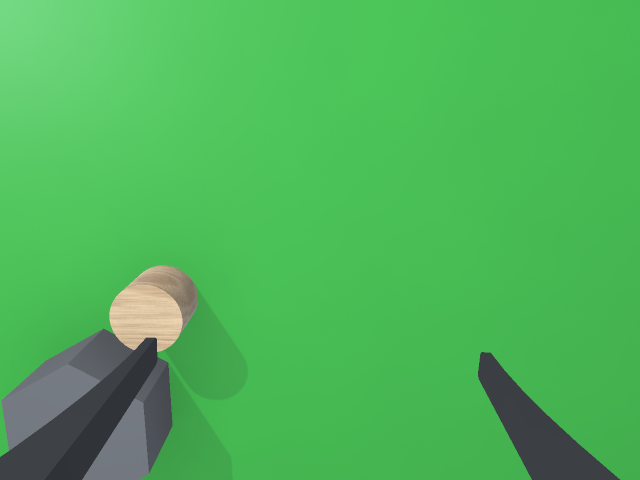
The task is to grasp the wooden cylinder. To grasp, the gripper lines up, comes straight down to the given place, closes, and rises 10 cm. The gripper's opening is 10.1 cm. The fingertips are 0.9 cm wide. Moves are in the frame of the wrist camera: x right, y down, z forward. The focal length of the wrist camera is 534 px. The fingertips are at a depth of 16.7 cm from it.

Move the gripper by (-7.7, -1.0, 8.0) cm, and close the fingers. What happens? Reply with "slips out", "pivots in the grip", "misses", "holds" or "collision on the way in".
holds

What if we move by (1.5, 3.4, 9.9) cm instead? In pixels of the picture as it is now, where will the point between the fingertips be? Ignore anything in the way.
(348, 381)

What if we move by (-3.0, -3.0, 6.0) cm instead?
(248, 255)
